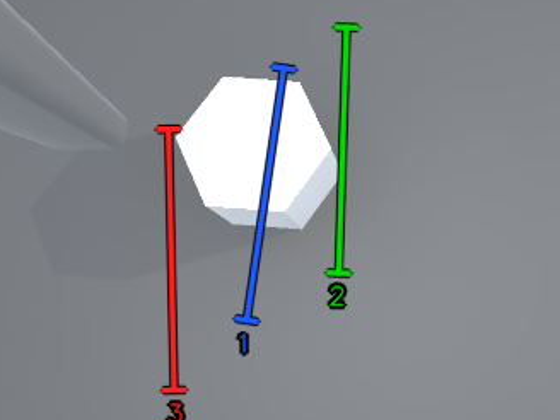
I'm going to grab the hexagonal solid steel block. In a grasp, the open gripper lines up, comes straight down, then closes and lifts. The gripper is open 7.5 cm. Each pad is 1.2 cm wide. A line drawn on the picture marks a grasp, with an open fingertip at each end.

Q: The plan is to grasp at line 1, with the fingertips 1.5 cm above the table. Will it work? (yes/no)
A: yes
